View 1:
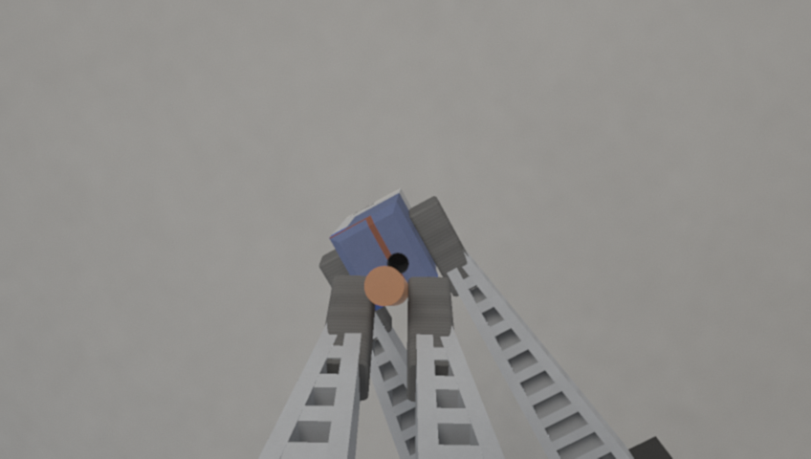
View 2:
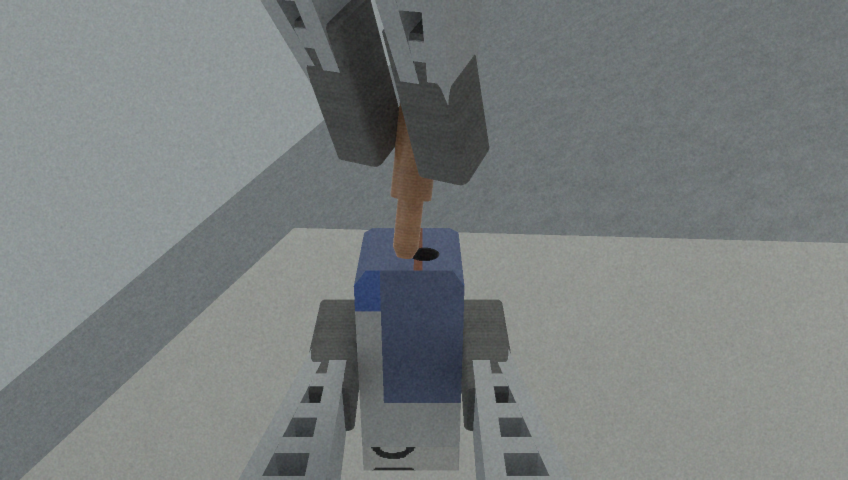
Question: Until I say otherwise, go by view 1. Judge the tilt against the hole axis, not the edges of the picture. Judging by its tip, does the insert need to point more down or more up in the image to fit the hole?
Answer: up

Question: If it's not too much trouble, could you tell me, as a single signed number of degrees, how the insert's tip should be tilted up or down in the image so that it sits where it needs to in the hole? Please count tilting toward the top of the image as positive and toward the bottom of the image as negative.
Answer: +15°

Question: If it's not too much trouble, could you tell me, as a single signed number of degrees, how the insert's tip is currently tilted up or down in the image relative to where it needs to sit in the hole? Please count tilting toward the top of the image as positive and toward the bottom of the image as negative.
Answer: -15°

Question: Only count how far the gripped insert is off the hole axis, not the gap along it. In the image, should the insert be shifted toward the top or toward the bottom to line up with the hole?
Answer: Toward the top
